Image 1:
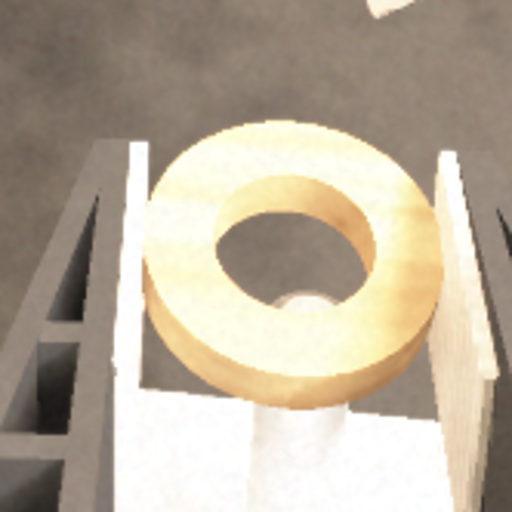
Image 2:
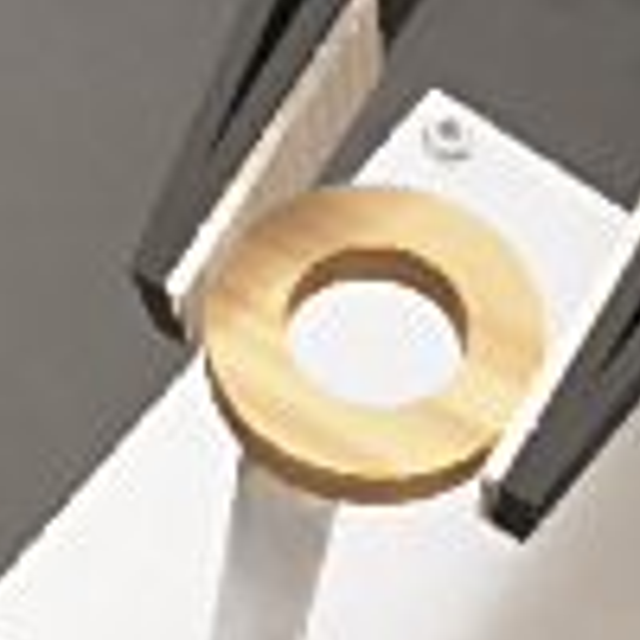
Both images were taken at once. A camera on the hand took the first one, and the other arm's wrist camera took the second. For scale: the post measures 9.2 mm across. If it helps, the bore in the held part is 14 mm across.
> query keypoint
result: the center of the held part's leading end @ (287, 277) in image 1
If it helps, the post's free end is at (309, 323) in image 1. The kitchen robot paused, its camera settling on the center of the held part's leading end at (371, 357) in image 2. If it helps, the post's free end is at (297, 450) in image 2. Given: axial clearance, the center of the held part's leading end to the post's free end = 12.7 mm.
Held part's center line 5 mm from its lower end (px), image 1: (294, 242)
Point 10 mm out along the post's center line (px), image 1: (317, 258)
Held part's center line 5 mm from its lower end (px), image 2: (376, 324)
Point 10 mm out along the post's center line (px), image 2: (309, 394)
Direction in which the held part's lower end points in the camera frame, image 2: [-0.01, 0.56, 0.83]
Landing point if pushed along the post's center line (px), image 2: (352, 430)
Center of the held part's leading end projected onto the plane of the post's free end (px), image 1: (279, 360)

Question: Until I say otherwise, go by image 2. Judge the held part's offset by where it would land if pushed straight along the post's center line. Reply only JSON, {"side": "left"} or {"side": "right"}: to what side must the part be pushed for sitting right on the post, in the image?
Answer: {"side": "left"}

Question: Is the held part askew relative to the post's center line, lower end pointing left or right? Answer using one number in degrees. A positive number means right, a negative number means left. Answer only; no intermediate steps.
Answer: 3

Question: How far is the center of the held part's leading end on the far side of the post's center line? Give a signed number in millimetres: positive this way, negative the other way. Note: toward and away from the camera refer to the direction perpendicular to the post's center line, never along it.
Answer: 3

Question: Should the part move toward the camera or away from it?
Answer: toward

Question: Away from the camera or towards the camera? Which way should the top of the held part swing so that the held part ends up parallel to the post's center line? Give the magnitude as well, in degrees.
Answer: Towards, 1°

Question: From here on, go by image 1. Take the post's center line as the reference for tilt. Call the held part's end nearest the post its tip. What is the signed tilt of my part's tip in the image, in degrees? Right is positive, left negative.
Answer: -3°

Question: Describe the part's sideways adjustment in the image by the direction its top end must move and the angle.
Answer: Left, 3°
